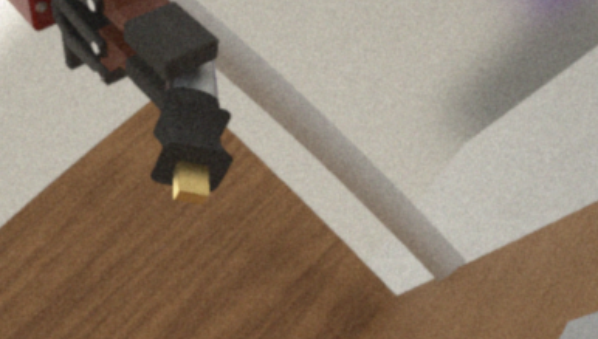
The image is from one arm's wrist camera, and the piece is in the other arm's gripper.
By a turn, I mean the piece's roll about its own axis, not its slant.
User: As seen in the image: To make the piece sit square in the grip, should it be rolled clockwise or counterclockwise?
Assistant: Counterclockwise
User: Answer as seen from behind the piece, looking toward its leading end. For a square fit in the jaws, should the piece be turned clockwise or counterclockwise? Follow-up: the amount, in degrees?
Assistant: 16 deg clockwise
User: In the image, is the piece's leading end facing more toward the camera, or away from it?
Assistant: Toward
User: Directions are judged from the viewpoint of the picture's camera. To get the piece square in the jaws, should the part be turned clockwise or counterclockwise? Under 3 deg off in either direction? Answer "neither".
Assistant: Counterclockwise
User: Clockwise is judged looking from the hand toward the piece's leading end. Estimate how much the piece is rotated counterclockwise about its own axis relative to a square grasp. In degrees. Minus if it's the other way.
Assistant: +16
